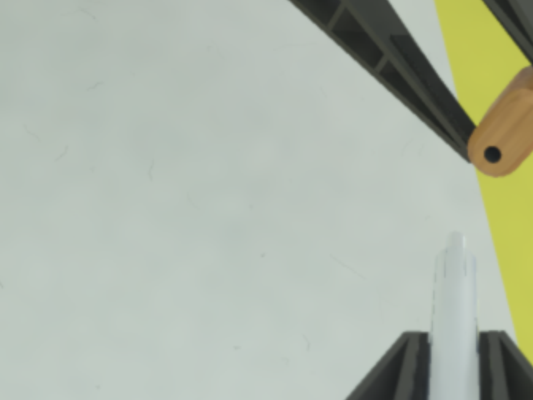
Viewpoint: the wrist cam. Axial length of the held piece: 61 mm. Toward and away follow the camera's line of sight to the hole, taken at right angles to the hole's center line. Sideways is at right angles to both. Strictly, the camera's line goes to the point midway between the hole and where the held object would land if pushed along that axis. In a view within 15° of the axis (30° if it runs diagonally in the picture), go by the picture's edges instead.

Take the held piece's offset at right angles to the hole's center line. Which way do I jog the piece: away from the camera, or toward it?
toward
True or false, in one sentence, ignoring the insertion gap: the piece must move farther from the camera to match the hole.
False, it must not move farther from the camera.
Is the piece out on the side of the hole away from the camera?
Yes
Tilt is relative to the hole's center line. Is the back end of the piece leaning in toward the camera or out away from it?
toward
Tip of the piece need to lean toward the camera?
Yes
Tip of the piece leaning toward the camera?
No
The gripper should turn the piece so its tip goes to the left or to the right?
So the tip goes to the right.
